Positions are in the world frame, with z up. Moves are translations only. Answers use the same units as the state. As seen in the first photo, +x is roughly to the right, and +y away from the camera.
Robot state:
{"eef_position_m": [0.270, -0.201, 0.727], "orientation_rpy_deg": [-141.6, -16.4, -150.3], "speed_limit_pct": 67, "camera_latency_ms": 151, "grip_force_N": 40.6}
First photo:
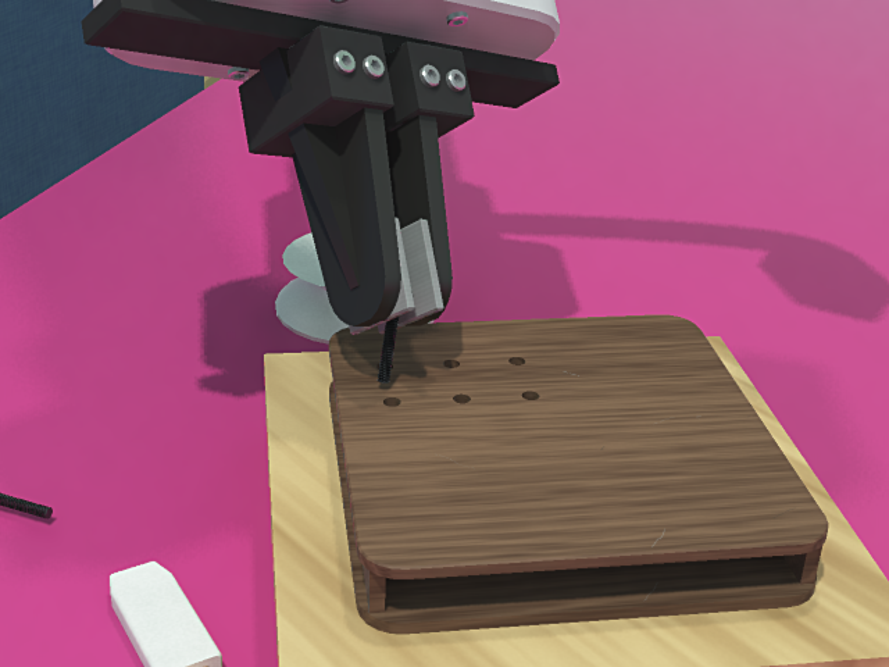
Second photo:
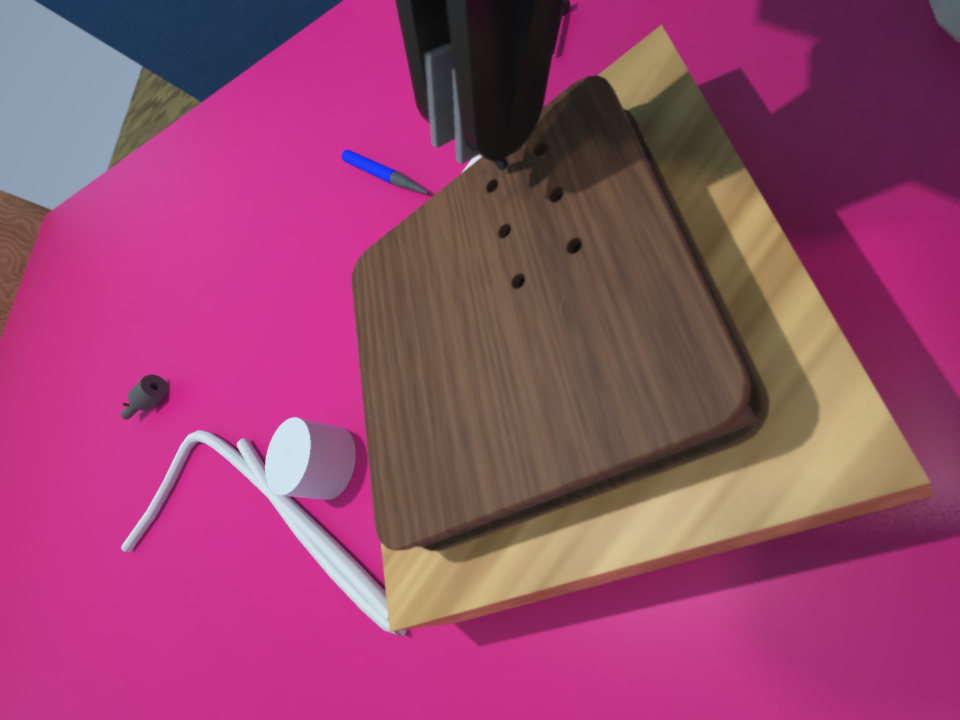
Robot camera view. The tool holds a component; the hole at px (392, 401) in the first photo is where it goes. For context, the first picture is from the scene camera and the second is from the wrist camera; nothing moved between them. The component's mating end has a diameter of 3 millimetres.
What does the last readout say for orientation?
[-141.6, -16.4, -150.3]
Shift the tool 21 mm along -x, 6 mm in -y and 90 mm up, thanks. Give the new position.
[0.249, -0.207, 0.817]
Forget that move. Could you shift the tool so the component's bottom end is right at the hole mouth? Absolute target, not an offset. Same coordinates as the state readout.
[0.271, -0.207, 0.725]
